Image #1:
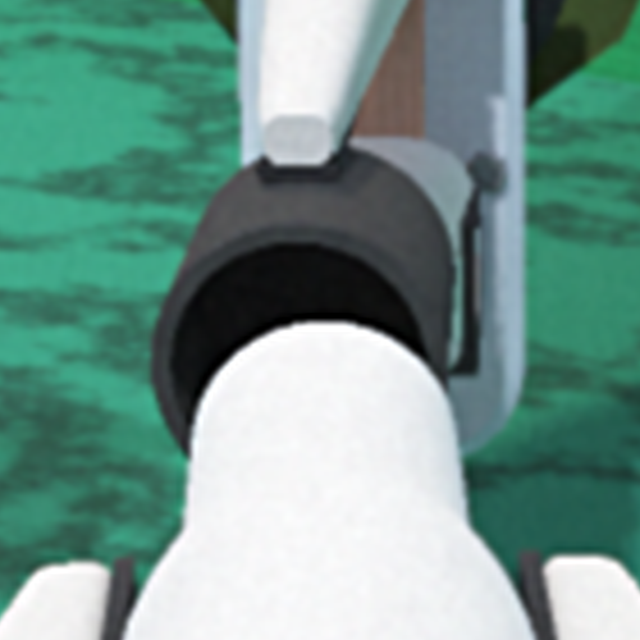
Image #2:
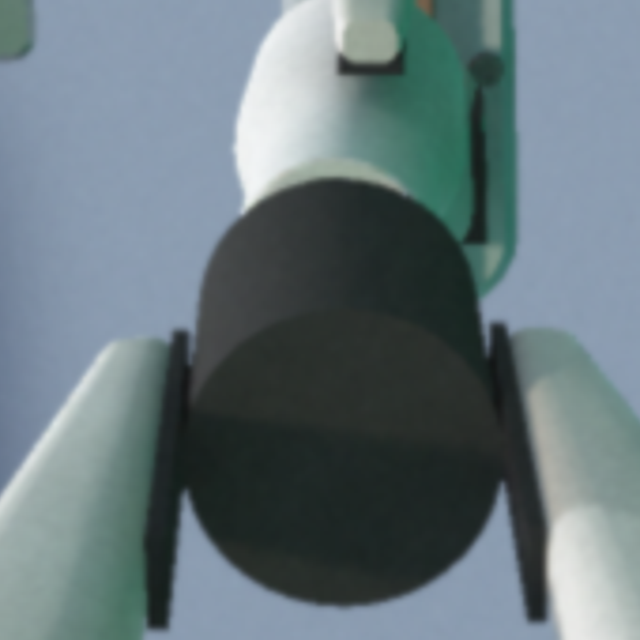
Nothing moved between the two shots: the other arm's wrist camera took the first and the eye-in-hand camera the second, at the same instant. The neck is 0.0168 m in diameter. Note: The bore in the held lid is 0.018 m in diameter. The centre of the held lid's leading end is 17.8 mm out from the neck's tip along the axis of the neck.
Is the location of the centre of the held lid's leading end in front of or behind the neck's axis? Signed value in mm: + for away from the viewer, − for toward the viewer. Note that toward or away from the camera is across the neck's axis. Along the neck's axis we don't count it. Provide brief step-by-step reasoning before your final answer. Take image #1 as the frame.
Image #1: leading end at [298, 367], neck at [324, 448]
Image #2: leading end at [338, 308], neck at [335, 257]
Let g be the gap along the axis, d the offset away from image #1's camera, and s the offset to the right in image #1
s ≈ -1.7 mm
In image #1 it looks 5.6 mm out along the axis: 0.37 g - 0.93 d - 0.01 s = 5.6
In image #2 it looks 0.7 mm across the axis (right is positive): 0.99 d + 0.17 s = 0.7
Solving: g = 17.6 mm, d = 1.0 mm
Final answer: 1.0

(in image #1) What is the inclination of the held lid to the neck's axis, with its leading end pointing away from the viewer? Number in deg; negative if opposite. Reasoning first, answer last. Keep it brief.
Leading end at [298, 367]
20 mm back along its center line: [318, 289]
If it were straight, that would be at [299, 277]
The difference has a component of 12.4 px away from the viewer
At about 12.52 px/mm, that's 12.4 / 12.52 = 1.0 mm
Its rear end leans asin(1.0 / 20) = 3° that way, so its leading end points toward the viewer
Final answer: -3

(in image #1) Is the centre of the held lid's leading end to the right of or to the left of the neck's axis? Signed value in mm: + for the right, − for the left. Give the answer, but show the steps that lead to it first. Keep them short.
Leading end at [298, 367], neck at [324, 448]
Gap along the axis ≈ 17.8 mm
Pushed straight on, it lands at [297, 463]
Its miss has a component of 27.3 px to the left
Scale that way ≈ 15.73 px/mm
Offset = 27.3 / 15.73 = 1.7 mm
Final answer: -1.7

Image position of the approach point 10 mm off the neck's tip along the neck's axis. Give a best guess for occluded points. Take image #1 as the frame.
[324, 392]

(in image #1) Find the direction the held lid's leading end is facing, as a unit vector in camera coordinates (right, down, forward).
[-0.08, 0.17, -0.98]

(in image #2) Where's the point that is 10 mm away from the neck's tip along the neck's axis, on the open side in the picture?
[330, 297]

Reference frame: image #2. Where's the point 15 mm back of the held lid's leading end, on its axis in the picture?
[340, 395]

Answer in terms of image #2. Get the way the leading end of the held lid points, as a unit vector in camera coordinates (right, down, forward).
[0.02, -0.20, 0.98]

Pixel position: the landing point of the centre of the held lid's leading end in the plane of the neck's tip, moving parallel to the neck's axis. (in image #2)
[347, 236]
